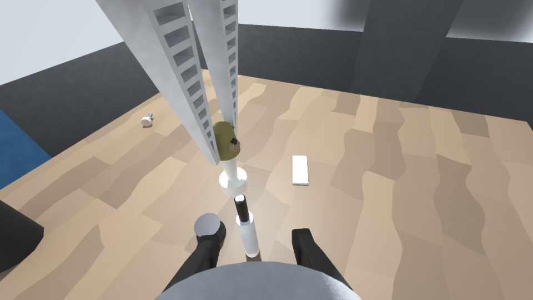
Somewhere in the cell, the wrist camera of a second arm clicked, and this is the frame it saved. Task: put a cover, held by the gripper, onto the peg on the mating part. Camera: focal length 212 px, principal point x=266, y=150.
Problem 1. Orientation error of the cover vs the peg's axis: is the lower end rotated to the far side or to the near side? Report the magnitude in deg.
0°
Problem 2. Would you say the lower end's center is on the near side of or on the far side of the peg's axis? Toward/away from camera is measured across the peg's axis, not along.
Near side
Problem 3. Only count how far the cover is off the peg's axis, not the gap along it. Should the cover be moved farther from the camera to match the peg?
Yes
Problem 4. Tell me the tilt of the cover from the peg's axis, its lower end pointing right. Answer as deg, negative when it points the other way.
0
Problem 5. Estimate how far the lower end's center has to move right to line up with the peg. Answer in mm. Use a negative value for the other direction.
1.2
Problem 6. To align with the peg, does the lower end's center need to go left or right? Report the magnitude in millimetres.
1.2 mm right
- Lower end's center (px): x=235, y=185
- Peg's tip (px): x=239, y=198
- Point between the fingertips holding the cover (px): x=224, y=149
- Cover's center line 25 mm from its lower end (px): x=229, y=163
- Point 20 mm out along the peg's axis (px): x=236, y=183
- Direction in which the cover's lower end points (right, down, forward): [0.05, 0.73, 0.69]
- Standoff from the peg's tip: 19.8 mm
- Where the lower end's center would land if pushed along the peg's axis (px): x=238, y=200
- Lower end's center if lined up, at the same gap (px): x=236, y=183
